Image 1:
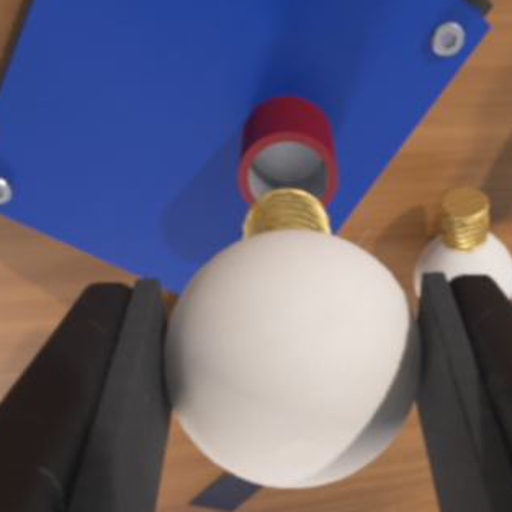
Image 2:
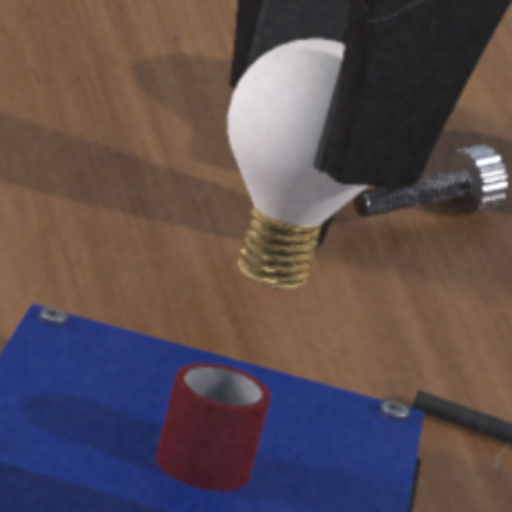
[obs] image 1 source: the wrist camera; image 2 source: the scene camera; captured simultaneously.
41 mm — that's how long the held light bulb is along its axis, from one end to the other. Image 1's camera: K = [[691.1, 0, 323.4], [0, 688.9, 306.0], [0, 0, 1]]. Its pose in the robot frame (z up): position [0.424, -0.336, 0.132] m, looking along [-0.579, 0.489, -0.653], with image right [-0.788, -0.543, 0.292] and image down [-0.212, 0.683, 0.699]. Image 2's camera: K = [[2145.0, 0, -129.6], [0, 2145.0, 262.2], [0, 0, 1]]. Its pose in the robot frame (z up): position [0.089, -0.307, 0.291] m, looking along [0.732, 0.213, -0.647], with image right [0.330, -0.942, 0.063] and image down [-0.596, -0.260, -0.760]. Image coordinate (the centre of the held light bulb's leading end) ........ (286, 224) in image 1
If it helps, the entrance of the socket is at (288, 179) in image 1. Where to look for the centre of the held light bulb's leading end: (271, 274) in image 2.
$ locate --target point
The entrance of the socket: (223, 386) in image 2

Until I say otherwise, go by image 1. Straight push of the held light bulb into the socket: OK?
Not yet. Move the held light bulb 3.9 mm to the far side. Then guide it straight in.

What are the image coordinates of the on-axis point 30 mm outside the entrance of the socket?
(290, 283)

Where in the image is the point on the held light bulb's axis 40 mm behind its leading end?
(298, 444)

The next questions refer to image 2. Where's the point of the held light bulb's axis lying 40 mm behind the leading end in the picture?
(331, 52)

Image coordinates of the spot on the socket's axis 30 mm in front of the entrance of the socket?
(263, 227)

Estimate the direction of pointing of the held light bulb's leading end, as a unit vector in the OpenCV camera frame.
[-0.16, 0.89, 0.42]

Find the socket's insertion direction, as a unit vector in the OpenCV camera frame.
[-0.16, 0.90, 0.41]

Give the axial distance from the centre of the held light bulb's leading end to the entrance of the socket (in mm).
21.4 mm

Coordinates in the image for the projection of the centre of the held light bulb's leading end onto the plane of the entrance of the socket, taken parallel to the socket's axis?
(242, 385)

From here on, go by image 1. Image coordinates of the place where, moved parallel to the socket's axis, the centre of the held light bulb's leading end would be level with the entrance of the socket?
(285, 157)

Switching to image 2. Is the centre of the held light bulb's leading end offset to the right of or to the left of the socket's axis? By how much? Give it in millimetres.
right, 3.2 mm

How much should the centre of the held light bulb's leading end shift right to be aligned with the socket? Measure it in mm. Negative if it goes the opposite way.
-3.2

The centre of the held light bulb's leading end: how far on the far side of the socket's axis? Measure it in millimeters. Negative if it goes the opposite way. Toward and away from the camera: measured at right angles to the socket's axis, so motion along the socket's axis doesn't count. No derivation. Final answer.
+2.3

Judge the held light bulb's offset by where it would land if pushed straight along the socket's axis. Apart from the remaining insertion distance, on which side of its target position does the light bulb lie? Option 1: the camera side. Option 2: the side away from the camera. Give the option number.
2

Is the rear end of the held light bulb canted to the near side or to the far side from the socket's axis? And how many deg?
near side, 1°
